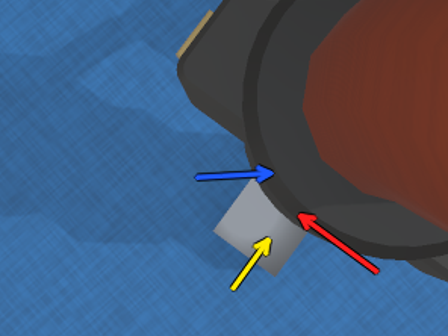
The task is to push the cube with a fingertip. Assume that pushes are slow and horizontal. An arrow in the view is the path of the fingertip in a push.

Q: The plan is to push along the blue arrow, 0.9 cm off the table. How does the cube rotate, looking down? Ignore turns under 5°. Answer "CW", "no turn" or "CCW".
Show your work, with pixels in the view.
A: The push goes from [197, 177] to [270, 173].
In the view, it goes mostly right.
The center of mass is at [265, 221].
The push's line passes above the center of mass.
Pushing right, above the center of mass, turns it clockwise.
Answer: CW
